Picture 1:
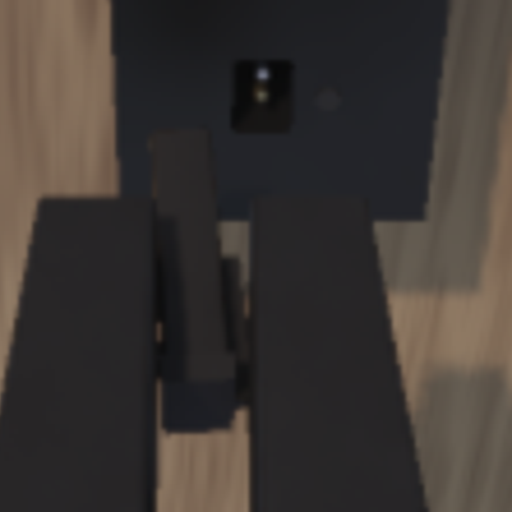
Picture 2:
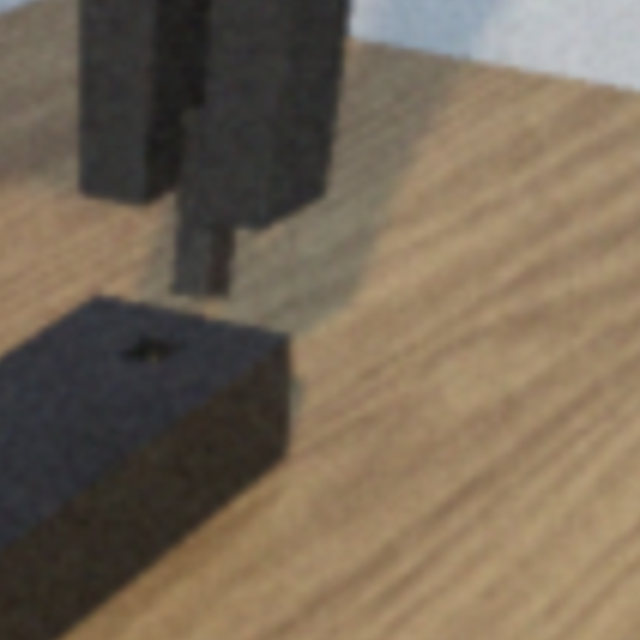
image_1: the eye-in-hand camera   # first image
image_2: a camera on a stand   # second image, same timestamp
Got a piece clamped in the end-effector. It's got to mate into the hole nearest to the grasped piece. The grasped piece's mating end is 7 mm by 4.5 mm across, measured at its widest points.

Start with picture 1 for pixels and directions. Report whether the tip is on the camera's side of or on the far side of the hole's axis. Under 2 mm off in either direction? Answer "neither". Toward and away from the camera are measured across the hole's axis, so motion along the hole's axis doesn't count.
neither
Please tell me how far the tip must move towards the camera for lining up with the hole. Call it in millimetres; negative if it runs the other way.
-1
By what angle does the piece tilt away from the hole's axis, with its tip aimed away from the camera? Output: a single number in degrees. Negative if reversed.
-17
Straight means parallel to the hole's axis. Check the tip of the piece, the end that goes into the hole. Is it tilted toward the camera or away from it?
Toward the camera
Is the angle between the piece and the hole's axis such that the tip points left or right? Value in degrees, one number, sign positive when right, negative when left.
-3
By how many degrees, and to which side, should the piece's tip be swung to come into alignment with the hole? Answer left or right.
3 degrees, right
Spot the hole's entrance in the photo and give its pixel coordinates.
x=262, y=97
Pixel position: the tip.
x=181, y=152
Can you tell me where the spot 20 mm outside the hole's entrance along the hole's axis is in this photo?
x=269, y=273
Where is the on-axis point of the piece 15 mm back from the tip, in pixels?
x=193, y=330
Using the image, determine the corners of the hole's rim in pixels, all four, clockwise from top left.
x=232, y=60, x=294, y=60, x=291, y=133, x=231, y=133
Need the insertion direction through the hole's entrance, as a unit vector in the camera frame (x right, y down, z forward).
[-0.01, -0.67, 0.75]
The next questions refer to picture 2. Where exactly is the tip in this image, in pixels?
x=199, y=296
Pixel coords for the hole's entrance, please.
x=151, y=350
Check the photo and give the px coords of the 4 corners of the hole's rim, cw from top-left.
x=118, y=356, x=147, y=336, x=185, y=344, x=156, y=364
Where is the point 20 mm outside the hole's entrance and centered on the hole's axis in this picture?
x=157, y=184
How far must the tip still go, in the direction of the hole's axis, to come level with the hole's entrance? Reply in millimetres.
8 mm
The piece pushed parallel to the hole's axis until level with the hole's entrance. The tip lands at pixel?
x=196, y=364
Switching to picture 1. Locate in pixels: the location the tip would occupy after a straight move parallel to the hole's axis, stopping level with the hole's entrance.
x=182, y=85
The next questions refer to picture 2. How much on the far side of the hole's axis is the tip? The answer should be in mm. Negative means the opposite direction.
-4
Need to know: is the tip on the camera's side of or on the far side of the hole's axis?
Camera's side
